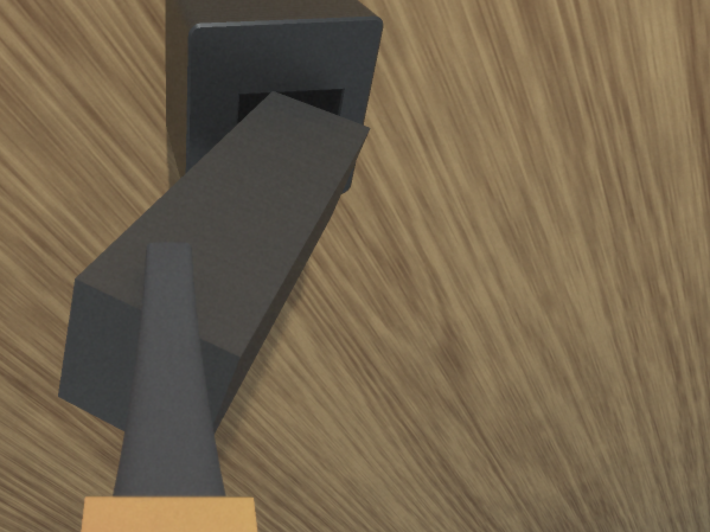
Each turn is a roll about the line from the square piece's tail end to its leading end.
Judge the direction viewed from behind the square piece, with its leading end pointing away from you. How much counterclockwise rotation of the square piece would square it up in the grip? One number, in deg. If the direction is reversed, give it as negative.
11.2
